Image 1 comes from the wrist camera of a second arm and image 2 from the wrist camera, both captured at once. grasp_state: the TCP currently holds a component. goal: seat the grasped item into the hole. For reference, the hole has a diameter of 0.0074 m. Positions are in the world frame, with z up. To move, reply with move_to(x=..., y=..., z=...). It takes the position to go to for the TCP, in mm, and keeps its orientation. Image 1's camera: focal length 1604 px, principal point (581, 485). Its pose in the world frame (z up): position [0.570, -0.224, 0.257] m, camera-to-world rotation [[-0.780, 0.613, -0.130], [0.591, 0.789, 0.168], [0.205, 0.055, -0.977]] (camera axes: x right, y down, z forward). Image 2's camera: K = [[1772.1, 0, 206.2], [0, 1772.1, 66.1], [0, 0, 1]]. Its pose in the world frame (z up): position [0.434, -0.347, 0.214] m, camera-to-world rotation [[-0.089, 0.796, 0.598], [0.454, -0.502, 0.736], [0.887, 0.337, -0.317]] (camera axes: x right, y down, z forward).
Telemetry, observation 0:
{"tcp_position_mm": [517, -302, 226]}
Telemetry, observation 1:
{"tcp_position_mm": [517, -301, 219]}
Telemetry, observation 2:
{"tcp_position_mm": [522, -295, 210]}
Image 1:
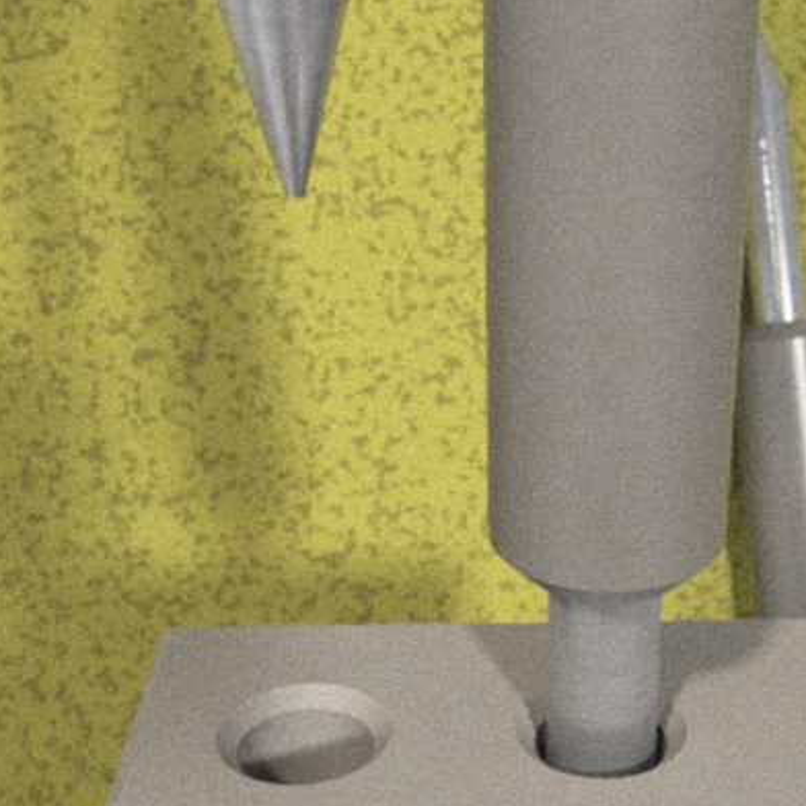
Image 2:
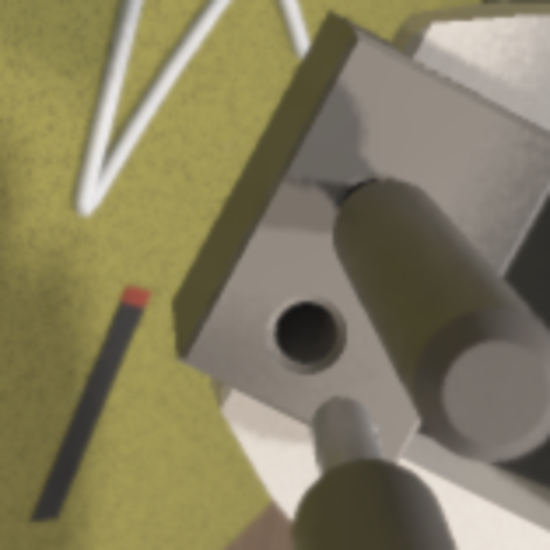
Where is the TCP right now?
[522, -295, 210]
